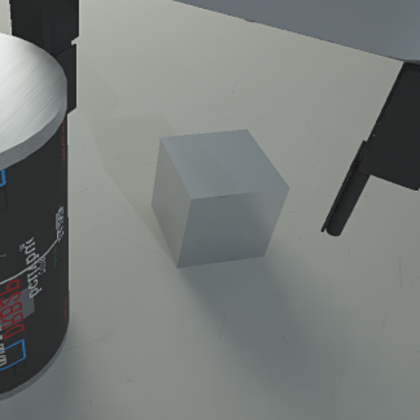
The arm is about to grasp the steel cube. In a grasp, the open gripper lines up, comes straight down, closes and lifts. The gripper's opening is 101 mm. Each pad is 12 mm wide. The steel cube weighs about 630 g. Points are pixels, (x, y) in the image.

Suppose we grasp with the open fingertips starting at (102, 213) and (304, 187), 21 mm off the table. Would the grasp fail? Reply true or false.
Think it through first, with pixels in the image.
Way in: clear.
The fingers overlap it by 23 mm from their tips.
Width at the pads: 43 mm
Once gripped, the pads press on it head-on.
Weight: about 630 g
Center of mass: (212, 197), 0 mm horizontally from the middle of where it's gripped
The pads can hold that.
Answer: false
